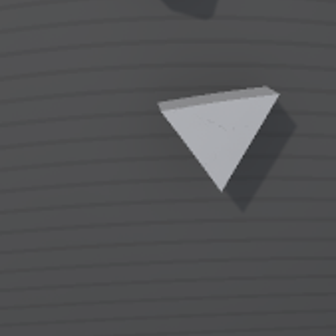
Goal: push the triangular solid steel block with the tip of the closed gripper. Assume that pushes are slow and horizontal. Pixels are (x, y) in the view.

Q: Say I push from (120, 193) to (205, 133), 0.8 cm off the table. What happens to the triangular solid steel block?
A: It slides along with almost no turn.
